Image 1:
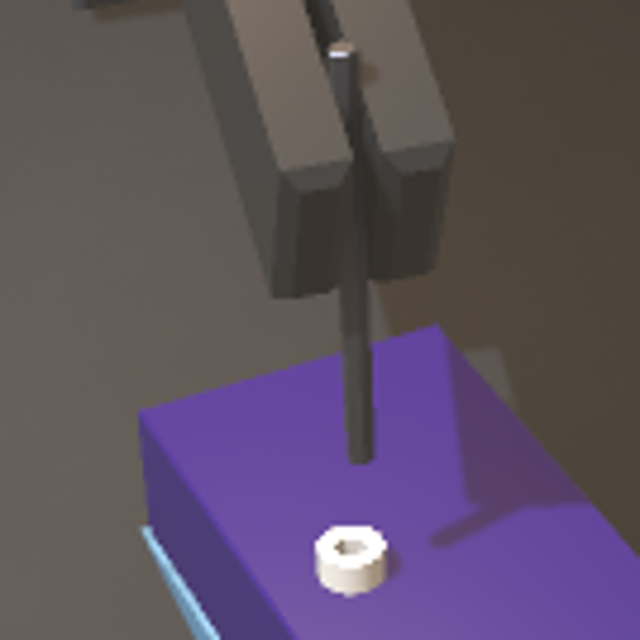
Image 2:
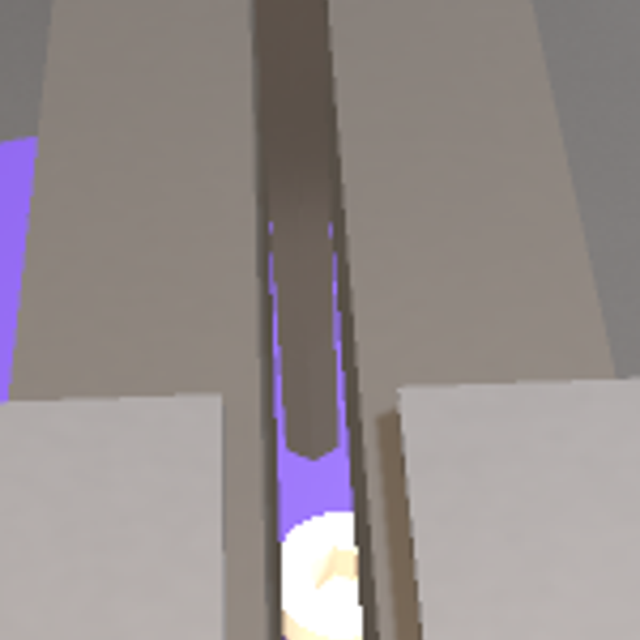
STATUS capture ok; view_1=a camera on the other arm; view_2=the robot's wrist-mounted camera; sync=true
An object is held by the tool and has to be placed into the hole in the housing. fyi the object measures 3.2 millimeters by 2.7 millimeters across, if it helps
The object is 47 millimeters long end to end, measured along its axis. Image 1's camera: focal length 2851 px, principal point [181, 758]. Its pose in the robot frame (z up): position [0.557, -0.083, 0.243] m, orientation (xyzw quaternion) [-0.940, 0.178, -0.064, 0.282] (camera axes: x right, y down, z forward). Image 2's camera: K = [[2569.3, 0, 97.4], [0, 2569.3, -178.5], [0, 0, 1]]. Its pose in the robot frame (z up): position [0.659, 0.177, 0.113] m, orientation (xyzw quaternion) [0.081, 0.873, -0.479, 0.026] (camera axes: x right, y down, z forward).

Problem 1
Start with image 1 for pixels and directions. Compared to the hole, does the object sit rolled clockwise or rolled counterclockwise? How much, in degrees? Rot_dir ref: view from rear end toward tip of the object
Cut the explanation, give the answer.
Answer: Clockwise, 8.8 deg
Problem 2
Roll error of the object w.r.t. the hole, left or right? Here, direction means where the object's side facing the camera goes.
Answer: Left
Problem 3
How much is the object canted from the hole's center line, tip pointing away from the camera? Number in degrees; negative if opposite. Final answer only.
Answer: 0.0
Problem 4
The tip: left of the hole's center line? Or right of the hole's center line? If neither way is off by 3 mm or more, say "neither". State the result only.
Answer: neither
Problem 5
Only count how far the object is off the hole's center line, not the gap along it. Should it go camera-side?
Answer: No.
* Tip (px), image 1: [361, 458]
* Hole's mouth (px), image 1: [350, 545]
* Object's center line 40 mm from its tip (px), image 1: [345, 117]
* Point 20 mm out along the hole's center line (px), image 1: [343, 392]
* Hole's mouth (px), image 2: [341, 574]
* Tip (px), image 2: [311, 435]
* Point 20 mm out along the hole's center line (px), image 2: [333, 389]
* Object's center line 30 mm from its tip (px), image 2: [293, 89]
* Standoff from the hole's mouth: 12.5 mm
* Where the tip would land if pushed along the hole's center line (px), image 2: [317, 547]
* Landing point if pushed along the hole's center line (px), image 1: [365, 552]
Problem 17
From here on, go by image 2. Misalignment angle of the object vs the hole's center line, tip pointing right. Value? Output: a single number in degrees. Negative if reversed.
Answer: 0.0
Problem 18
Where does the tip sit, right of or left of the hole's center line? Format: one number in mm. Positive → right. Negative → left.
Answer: -1.2
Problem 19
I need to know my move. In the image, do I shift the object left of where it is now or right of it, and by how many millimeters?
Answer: Right of it, 1.2 mm
